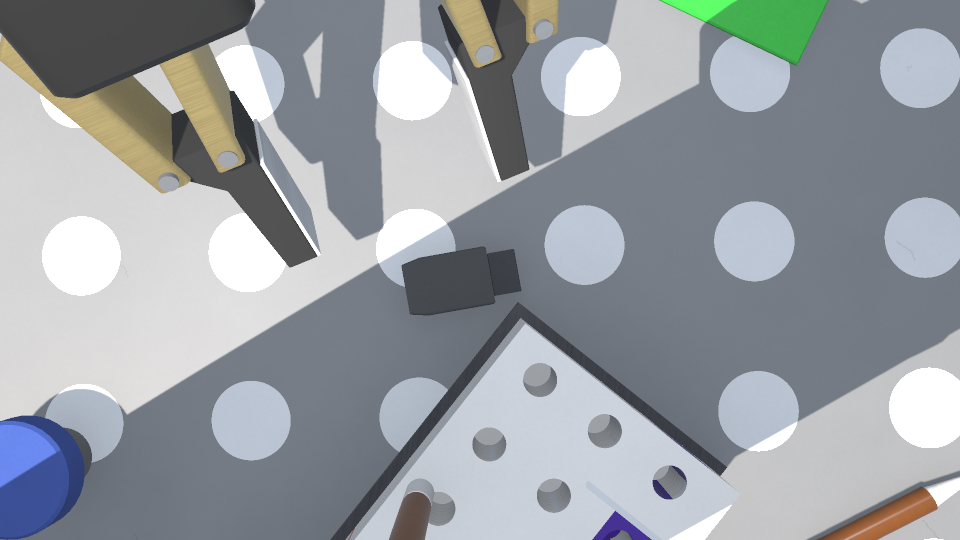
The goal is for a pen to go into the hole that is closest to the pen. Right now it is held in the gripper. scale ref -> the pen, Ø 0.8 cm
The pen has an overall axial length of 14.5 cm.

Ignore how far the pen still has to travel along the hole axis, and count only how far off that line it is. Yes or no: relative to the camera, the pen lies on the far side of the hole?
No
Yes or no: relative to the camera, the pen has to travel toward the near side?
No
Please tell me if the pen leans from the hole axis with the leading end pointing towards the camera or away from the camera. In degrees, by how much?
0 deg
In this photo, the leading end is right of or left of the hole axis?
Left
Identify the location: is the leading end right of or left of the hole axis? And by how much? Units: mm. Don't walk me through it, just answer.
Left, 6.1 mm
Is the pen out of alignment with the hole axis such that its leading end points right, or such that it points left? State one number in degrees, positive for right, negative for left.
0
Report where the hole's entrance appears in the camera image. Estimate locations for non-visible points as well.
(438, 508)
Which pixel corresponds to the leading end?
(420, 491)
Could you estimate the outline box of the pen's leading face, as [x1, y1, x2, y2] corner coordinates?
[409, 481, 430, 502]
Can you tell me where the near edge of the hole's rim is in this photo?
(442, 492)
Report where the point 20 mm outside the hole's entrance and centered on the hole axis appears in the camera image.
(433, 532)
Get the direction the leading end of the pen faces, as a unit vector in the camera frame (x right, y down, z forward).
[0.01, 0.02, 1.00]
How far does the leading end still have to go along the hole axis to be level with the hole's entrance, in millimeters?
5.3 mm
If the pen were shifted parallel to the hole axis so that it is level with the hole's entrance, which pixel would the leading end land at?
(421, 486)
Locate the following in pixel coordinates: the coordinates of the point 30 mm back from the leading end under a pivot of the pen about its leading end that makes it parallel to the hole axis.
(410, 527)
